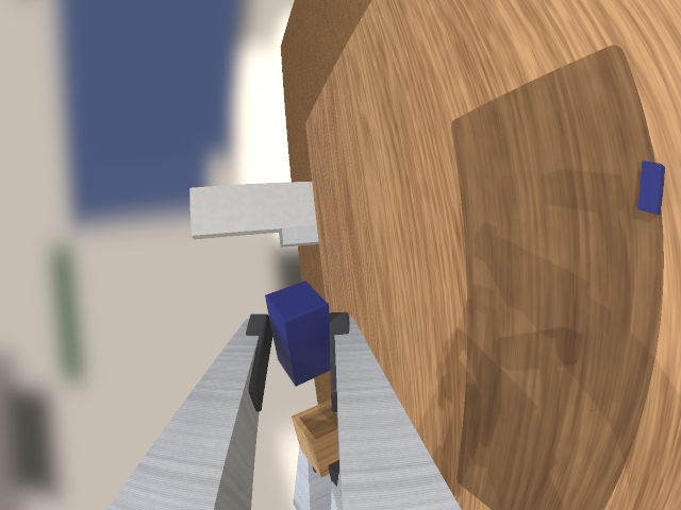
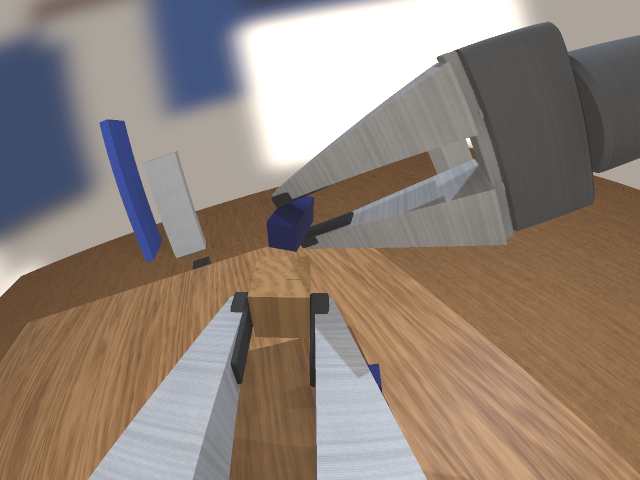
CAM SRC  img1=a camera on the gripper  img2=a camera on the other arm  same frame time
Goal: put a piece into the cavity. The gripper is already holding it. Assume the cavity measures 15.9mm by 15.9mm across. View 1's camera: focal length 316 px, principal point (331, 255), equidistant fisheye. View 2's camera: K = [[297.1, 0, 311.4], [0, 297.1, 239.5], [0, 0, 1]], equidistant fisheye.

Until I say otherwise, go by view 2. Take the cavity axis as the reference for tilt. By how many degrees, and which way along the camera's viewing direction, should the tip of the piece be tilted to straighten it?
6° toward the camera
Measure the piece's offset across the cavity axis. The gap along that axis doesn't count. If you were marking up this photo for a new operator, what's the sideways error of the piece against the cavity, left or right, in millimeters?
Left, 4.3 mm
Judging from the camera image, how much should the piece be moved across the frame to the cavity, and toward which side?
4.3 mm toward the right
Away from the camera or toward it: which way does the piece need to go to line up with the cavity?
away
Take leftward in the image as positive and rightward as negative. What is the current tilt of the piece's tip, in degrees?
15°
